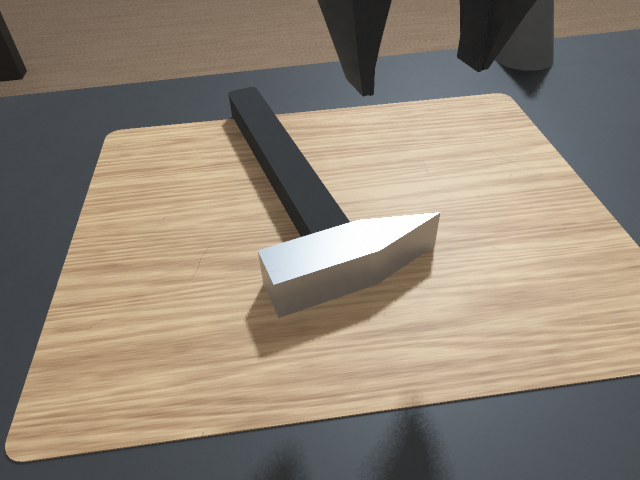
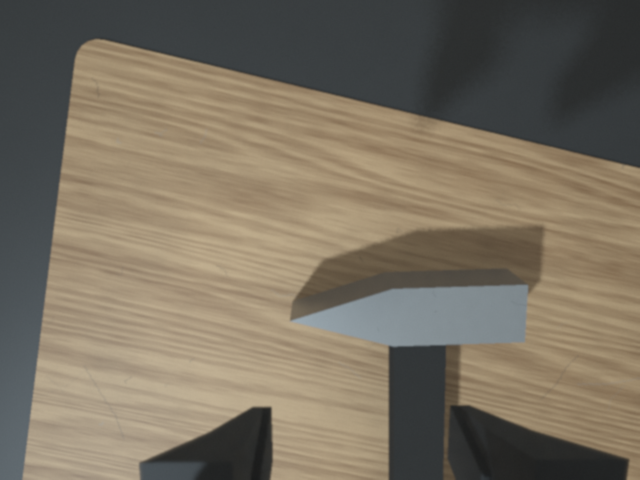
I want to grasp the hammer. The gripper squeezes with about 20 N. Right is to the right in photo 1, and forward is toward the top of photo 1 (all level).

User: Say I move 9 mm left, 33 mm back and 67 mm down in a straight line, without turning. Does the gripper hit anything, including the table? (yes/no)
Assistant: no
